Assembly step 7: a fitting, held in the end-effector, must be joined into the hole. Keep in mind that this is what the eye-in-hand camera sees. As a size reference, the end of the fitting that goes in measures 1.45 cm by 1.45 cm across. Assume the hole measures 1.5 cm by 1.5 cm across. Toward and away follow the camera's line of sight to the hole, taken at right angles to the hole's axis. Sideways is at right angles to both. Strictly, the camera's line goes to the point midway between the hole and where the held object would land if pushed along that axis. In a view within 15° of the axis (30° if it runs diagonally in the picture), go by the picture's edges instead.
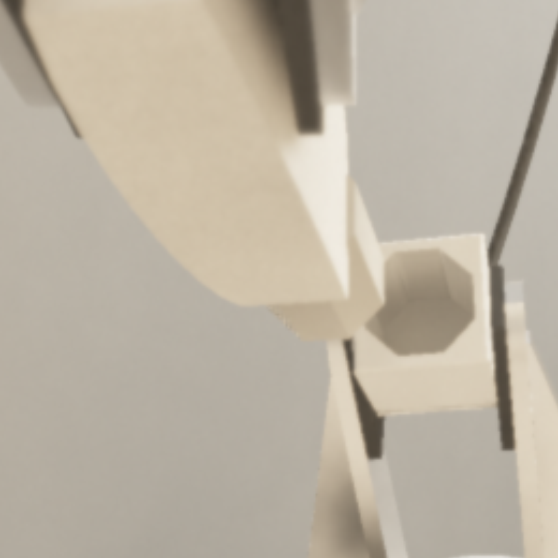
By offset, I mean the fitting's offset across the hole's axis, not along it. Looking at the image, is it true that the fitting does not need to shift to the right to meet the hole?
No
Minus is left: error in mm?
-10 mm
